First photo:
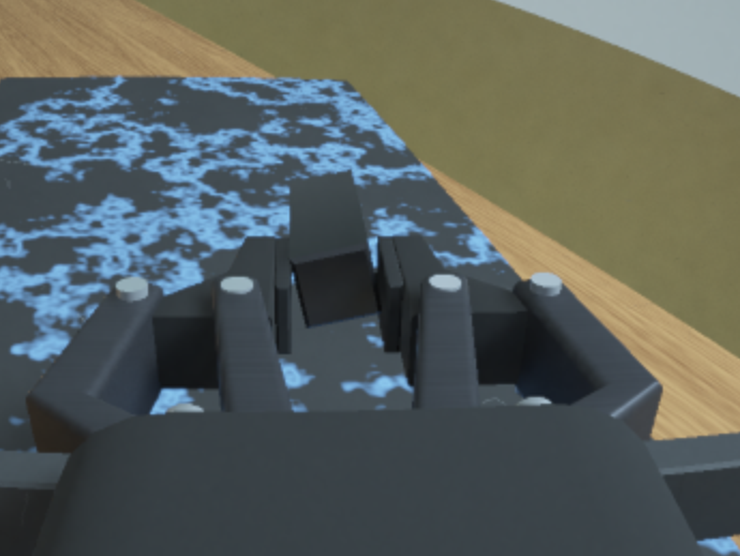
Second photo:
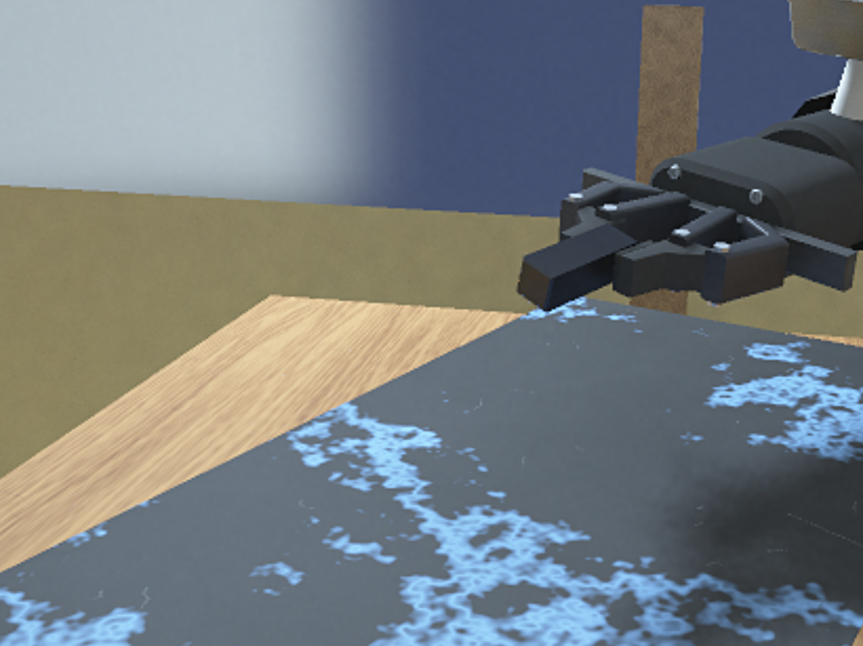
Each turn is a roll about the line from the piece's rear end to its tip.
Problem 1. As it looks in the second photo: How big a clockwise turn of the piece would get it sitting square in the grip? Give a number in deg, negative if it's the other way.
-12
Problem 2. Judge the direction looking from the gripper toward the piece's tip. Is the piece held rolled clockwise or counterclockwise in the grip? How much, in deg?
counterclockwise, 12 degrees
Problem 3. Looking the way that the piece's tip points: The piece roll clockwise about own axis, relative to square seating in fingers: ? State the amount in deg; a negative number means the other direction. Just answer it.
-12
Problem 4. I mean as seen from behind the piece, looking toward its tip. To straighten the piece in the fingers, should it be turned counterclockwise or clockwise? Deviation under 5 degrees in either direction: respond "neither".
clockwise
